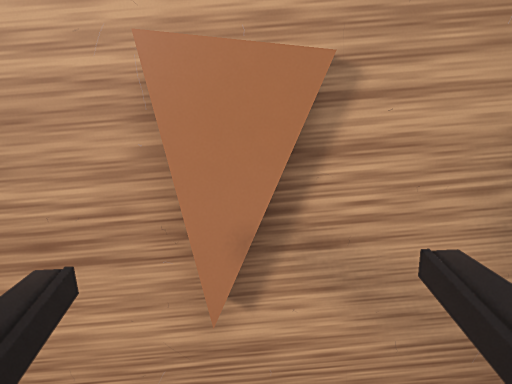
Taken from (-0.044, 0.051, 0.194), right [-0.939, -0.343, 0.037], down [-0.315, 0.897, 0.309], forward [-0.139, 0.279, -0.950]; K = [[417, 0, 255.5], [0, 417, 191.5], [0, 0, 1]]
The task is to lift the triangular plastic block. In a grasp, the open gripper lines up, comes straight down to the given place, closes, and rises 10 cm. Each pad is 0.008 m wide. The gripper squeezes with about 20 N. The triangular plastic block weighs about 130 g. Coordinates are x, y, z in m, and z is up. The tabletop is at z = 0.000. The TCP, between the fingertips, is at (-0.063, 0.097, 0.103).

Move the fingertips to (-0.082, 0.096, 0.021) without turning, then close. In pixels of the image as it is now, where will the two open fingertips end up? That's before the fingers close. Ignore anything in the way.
(192, 194) and (382, 185)

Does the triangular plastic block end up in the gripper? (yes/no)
no

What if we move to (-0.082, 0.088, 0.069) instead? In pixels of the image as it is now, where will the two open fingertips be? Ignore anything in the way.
(183, 220) and (440, 208)

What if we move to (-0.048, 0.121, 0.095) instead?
(13, 321) and (319, 305)

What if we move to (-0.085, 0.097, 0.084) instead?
(178, 268) and (458, 254)

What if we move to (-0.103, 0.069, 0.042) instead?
(259, 165) and (478, 155)

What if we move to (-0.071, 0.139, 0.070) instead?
(107, 340) and (345, 327)

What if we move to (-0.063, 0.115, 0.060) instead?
(111, 259) and (346, 248)
